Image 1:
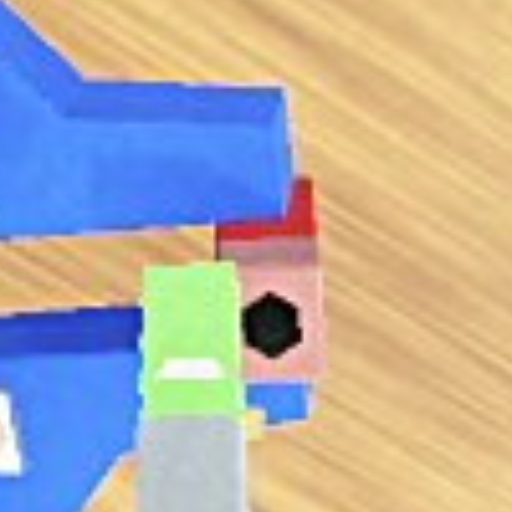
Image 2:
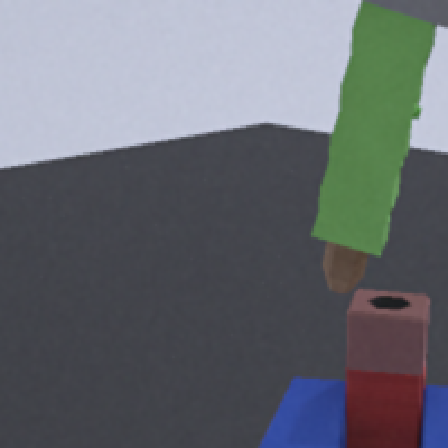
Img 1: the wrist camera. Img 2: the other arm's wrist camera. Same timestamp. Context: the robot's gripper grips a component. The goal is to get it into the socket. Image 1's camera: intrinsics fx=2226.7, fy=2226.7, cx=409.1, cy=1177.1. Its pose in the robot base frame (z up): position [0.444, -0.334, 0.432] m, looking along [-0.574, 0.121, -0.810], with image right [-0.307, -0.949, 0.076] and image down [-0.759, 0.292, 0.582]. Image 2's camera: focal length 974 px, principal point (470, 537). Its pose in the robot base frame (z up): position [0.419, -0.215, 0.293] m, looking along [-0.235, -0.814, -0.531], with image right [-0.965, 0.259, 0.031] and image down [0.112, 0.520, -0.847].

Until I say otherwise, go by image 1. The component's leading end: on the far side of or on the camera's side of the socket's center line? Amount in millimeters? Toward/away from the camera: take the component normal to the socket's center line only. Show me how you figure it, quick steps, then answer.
Image 1: leading end at (191, 272), socket at (271, 325)
Image 2: leading end at (338, 289), socket at (389, 302)
Let g be the gap along the axis, d the offset away from image 1's camera, and s the offset to the right in image 1
s ≈ -5.9 mm
In image 1 it looks -3.9 mm out along the axis: 0.31 g + 0.95 d + 0.05 s = -3.9
In image 2 it looks 1.1 mm out along the axis: 0.94 g - 0.05 d + 0.33 s = 1.1
Solving: g = 3.0 mm, d = -4.8 mm
So: camera's side, 4.8 mm
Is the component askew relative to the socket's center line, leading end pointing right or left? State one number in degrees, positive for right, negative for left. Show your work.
Leading end at (191, 272)
20 mm back along its center line: (193, 420)
If it were straight, that would be at (187, 364)
The difference has a component of 5.0 px right
At about 14.89 px/mm, that's 5.0 / 14.89 = 0.3 mm
Its tail end leans asin(0.3 / 20) = 1° that way, so its leading end points left
So: -1
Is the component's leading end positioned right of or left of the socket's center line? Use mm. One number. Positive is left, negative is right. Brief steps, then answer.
Leading end at (191, 272), socket at (271, 325)
Gap along the axis ≈ 3.0 mm
Pushed straight in, it lands at (192, 259)
Its miss has a component of 78.6 px left
Scale that way ≈ 13.27 px/mm
Offset = 78.6 / 13.27 = 5.9 mm
So: 5.9
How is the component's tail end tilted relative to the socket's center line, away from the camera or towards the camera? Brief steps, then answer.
Leading end at (191, 272)
20 mm back along its center line: (193, 420)
If it were straight, that would be at (187, 364)
The difference has a component of 58.5 px away from the camera
At about 14.83 px/mm, that's 58.5 / 14.83 = 3.9 mm
Its tail end leans asin(3.9 / 20) = 11° that way, so its leading end points towards the camera
So: away
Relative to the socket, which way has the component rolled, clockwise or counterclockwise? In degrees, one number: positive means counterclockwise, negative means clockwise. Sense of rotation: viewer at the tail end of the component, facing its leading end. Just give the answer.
-1
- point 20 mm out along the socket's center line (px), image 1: (275, 420)
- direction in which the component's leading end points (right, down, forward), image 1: [-0.07, -0.77, 0.64]
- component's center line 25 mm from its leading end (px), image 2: (393, 40)
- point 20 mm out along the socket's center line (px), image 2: (397, 115)
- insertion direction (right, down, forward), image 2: [-0.08, 0.84, 0.54]
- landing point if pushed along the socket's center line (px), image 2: (338, 315)
